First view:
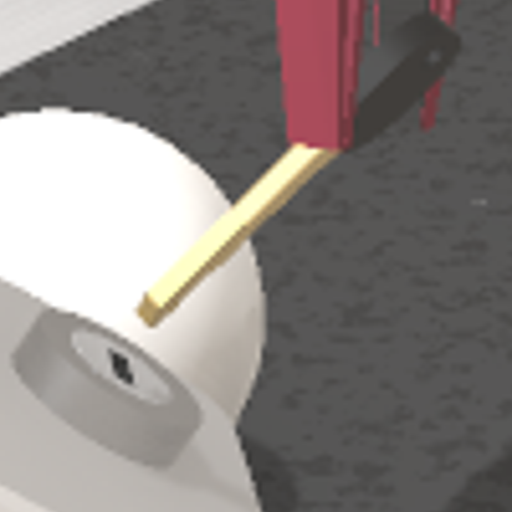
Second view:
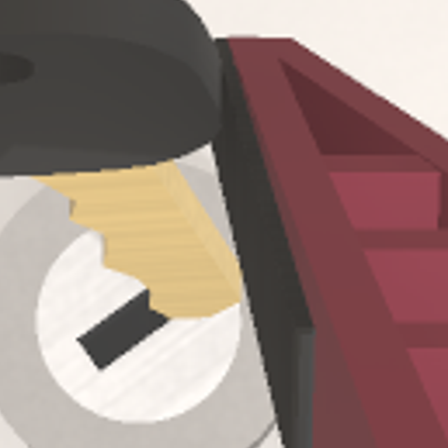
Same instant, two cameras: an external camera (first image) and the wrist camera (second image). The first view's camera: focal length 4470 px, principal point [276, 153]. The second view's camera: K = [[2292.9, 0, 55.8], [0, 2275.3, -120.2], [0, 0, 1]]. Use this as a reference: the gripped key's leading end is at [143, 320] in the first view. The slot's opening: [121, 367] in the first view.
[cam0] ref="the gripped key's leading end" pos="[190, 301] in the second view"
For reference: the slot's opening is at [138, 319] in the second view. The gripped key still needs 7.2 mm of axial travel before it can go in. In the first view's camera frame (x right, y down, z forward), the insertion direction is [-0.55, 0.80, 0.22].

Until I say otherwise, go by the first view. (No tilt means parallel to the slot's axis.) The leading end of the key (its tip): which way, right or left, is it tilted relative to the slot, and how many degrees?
Left, 11°
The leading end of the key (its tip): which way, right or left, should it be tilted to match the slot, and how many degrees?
Right, 11°
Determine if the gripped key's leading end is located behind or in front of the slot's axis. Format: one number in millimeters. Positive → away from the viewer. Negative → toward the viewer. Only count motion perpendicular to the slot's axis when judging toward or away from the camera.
-4
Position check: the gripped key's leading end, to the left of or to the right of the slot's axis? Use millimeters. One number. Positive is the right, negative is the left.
-1
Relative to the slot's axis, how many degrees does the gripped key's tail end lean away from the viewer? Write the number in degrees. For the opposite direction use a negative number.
8
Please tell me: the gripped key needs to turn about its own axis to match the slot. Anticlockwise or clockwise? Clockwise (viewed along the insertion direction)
anticlockwise
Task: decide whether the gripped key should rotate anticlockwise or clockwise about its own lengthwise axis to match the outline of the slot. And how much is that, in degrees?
anticlockwise, 35°
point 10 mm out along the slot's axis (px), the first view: [168, 298]
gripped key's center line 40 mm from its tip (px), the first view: [394, 75]
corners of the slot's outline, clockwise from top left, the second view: [76, 339], [176, 266], [200, 299], [100, 372]
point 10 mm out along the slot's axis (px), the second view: [130, 297]
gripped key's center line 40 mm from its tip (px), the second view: [21, 71]
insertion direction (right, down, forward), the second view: [0.09, 0.32, 0.94]
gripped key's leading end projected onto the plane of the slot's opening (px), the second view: [193, 316]
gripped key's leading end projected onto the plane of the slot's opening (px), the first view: [109, 370]
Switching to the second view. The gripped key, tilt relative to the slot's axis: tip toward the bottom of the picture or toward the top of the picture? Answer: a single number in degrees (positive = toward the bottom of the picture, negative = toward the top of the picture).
8
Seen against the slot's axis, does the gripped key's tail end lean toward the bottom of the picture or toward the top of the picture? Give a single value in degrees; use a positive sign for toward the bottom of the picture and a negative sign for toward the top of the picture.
-8
